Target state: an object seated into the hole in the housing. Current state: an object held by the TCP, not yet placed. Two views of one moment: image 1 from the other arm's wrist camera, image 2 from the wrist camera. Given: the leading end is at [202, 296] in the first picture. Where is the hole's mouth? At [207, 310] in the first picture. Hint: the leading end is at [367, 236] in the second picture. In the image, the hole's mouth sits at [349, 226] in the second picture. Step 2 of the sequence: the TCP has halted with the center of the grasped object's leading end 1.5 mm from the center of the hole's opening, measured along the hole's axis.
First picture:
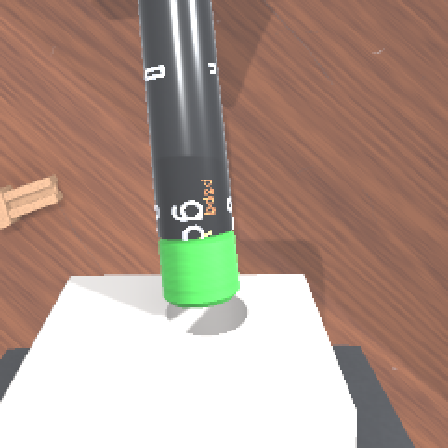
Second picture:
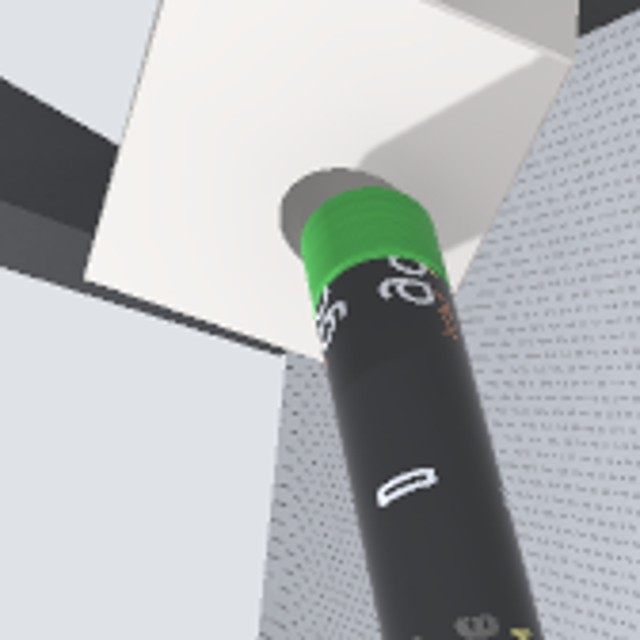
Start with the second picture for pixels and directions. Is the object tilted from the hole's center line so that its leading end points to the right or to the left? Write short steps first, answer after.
Leading end at [367, 236]
30 mm back along its center line: [421, 464]
If it were straight, that would be at [334, 468]
The difference has a component of 85.6 px to the right
At about 11.87 px/mm, that's 85.6 / 11.87 = 7.2 mm
Its tail end leans asin(7.2 / 30) = 14° that way, so its leading end points to the left
Final answer: left
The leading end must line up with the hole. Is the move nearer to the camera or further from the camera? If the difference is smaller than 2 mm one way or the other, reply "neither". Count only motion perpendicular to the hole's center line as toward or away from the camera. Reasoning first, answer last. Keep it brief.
The second picture: leading end at [367, 236], hole at [349, 226]
The first picture: leading end at [202, 296], hole at [207, 310]
Let g be the gap along the axis, d the offset away from the second picture's camera, and s the offset to the right in the second picture
s ≈ 1.8 mm
In the second picture it looks 0.5 mm out along the axis: 0.64 g + 0.77 d - 0.01 s = 0.5
In the first picture it looks -0.8 mm across the axis (right is positive): 0.98 d - 0.2 s = -0.8
Solving: g = 1.3 mm, d = -0.4 mm
Final answer: neither
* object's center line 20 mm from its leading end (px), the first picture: [190, 175]
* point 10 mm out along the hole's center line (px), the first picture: [207, 252]
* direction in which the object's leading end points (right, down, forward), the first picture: [0.10, 0.99, -0.10]
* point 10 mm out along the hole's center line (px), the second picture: [338, 298]
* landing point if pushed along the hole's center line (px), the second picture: [368, 226]
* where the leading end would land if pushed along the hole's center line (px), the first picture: [202, 305]
